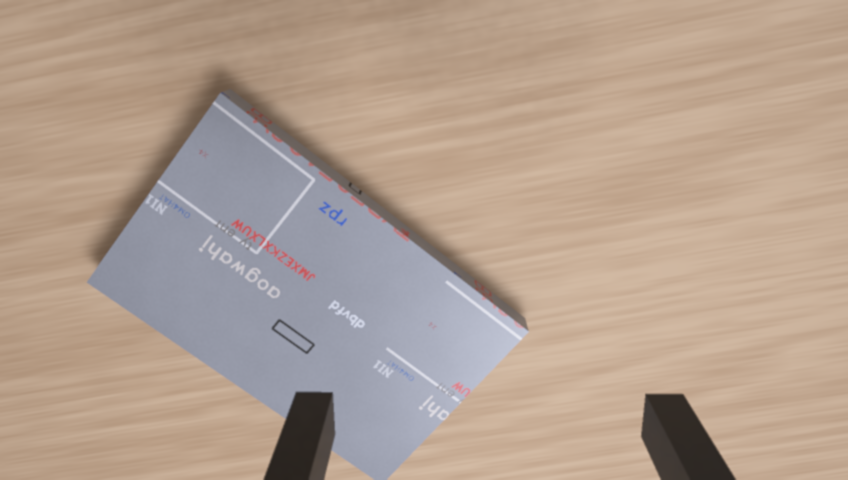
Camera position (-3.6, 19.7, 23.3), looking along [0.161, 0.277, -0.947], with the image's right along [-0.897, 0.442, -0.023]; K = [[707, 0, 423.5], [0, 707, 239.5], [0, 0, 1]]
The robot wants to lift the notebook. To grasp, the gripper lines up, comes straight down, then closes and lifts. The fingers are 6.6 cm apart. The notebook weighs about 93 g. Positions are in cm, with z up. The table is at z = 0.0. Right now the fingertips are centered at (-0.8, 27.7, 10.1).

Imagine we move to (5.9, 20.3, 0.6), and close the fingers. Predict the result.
A finger hits the notebook on the way in.

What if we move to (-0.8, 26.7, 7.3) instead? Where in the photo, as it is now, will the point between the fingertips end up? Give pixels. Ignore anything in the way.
(464, 321)

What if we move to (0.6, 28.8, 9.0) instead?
(450, 445)

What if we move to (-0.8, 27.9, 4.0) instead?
(478, 307)

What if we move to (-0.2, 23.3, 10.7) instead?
(364, 264)
